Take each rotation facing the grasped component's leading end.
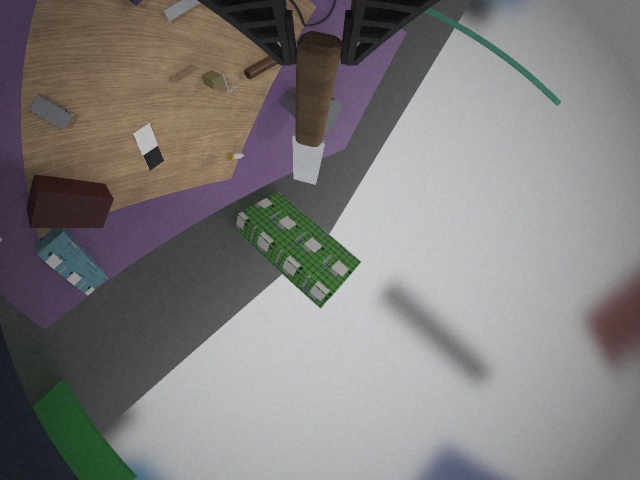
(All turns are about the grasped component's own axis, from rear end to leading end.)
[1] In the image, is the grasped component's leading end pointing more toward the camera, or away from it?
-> away
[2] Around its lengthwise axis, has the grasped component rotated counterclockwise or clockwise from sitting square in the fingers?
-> counterclockwise
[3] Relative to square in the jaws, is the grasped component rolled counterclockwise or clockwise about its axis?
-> counterclockwise
